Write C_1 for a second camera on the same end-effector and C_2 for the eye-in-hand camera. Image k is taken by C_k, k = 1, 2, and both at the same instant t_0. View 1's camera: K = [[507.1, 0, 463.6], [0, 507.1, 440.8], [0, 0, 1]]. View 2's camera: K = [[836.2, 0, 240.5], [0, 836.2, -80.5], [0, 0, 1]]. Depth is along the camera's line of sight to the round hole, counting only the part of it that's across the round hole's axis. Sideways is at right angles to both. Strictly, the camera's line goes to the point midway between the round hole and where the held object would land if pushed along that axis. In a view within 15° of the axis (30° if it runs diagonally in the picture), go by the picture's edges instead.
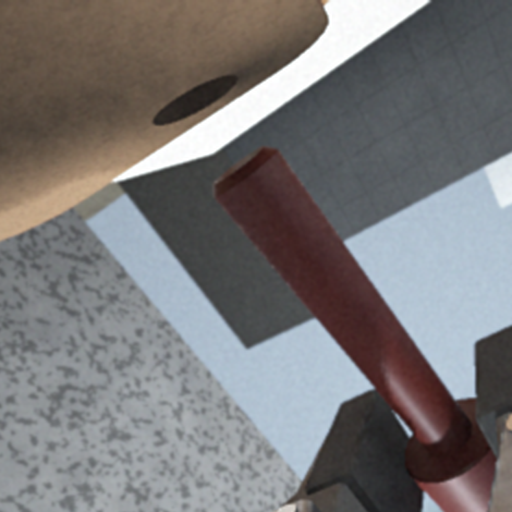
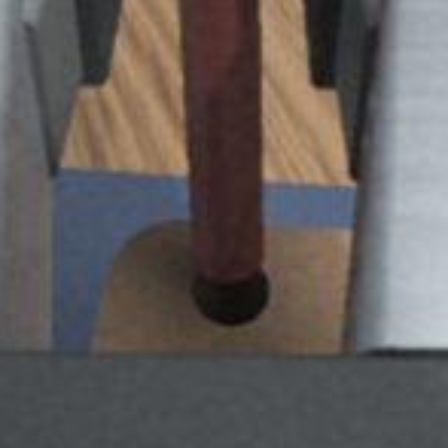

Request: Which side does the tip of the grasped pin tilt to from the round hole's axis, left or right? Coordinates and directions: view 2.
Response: right

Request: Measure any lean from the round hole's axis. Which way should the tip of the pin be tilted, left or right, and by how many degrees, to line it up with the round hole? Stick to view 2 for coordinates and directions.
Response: Left, 2.0 degrees

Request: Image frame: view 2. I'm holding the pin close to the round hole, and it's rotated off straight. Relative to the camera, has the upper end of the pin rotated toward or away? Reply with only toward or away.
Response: away

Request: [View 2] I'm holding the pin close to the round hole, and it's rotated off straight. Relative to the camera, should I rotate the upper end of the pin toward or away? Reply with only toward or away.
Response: toward

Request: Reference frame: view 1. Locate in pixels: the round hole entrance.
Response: (196, 100)

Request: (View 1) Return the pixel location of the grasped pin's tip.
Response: (239, 164)

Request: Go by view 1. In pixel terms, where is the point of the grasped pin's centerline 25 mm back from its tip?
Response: (369, 333)

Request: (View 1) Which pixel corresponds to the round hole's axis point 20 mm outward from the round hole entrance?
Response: (308, 273)

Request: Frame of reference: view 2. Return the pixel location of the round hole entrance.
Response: (231, 289)

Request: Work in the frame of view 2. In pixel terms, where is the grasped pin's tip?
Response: (228, 260)

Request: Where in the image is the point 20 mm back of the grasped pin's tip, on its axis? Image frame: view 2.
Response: (223, 127)

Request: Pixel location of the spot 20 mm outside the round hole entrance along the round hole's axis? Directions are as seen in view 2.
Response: (232, 187)

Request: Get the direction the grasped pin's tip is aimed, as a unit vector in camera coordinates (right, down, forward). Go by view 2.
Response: [0.02, 0.93, 0.38]

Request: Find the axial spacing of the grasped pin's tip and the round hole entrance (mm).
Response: 6.7

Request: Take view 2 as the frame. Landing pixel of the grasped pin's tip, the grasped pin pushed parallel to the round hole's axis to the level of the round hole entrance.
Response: (228, 292)

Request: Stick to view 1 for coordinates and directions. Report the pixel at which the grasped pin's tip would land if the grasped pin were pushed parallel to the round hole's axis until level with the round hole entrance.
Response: (196, 99)
